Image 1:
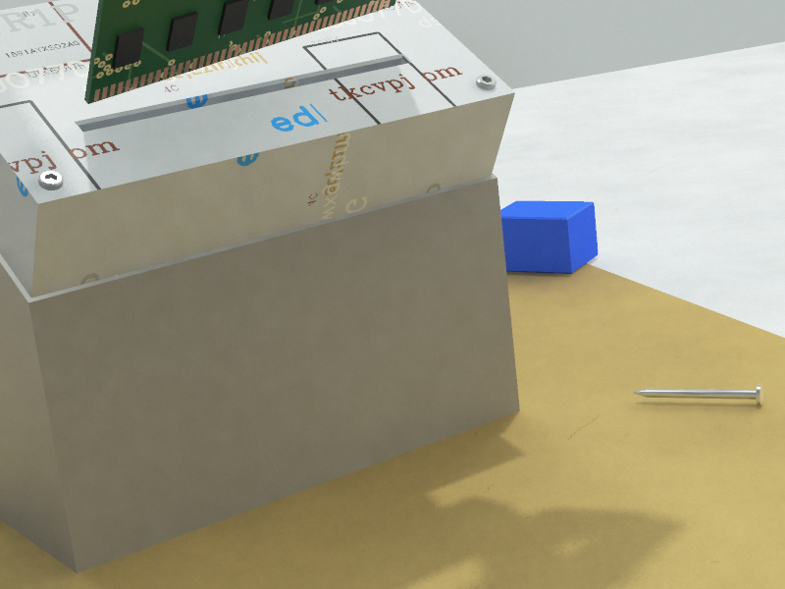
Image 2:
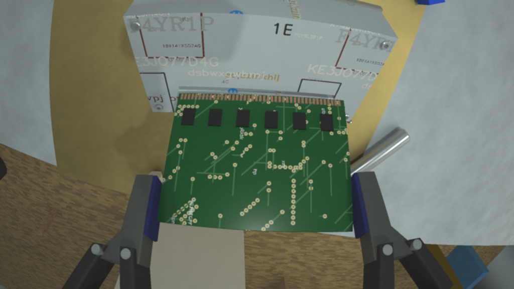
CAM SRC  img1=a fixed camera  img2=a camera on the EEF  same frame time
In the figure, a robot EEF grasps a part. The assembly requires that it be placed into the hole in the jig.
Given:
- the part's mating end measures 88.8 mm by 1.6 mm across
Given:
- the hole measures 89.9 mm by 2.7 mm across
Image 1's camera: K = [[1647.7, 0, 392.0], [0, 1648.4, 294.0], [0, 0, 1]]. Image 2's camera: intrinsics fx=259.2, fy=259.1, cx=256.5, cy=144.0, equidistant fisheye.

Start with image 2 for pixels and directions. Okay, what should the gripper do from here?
Swing the part's rear end 4 deg right and 9 deg to the near side, pivoting on its leading end. Roll it 5 deg clockwise, as seen from its rear end. Shift the part 1.4 mm left and 5.3 mm to the far side. Then slide it straight in.
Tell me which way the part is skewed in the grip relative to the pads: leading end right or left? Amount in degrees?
Right, 4 deg
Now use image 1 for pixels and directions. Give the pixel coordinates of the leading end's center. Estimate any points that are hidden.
[248, 50]
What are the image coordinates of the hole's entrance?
[253, 90]
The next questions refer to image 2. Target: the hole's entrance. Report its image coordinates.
[258, 91]
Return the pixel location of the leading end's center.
[261, 95]
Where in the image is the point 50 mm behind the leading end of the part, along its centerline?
[256, 190]
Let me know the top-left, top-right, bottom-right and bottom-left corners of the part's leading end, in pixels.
[183, 93], [339, 99], [339, 101], [183, 94]
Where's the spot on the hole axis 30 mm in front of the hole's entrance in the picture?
[259, 136]
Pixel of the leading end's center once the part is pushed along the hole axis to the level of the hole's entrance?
[260, 85]
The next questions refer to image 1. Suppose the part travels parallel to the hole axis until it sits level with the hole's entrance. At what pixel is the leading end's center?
[244, 77]
